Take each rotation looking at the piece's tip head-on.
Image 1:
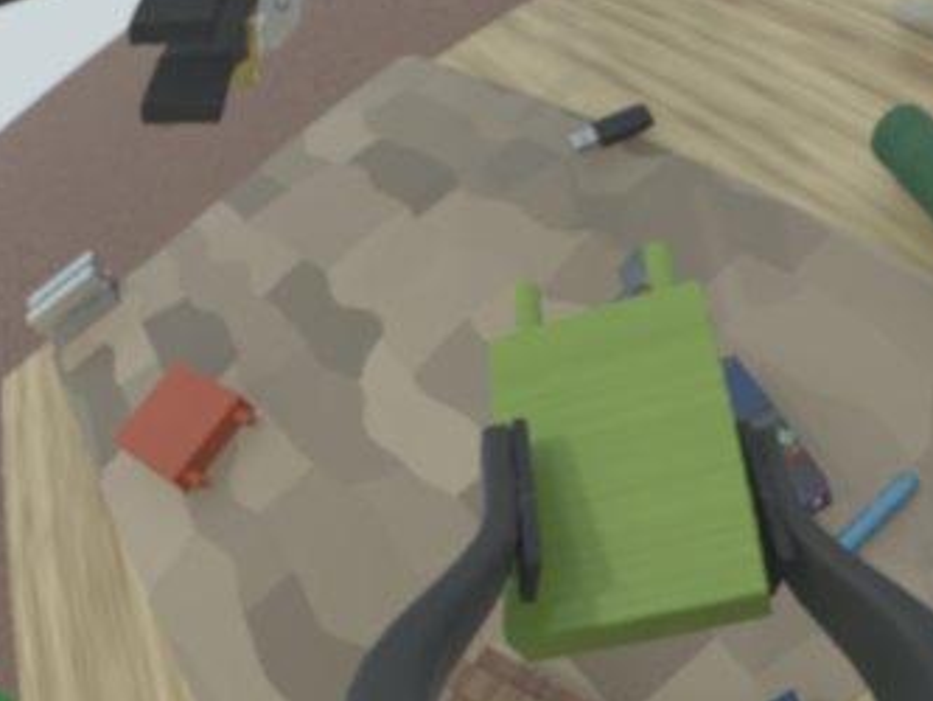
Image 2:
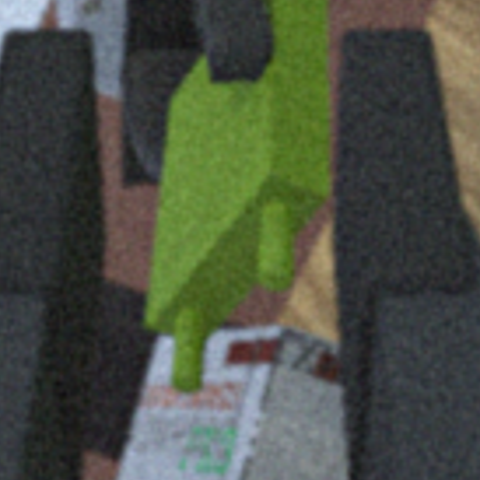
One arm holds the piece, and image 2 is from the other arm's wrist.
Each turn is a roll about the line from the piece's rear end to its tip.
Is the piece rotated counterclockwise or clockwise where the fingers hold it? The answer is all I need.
Clockwise
